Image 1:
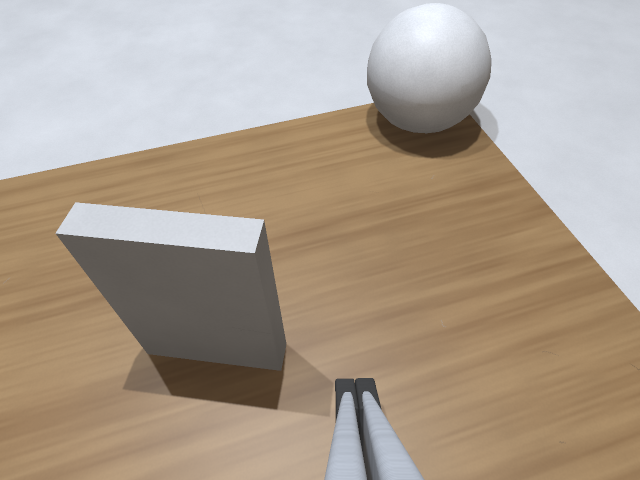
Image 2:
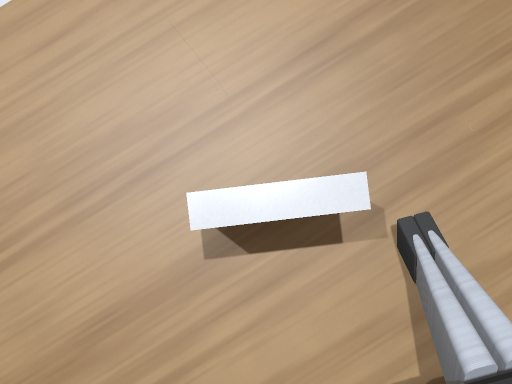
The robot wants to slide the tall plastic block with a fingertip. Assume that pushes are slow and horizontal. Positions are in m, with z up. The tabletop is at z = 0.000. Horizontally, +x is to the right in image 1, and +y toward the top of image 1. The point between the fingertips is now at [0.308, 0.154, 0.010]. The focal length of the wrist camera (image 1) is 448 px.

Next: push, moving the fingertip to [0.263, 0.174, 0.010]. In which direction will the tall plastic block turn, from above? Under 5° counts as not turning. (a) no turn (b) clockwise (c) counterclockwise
c
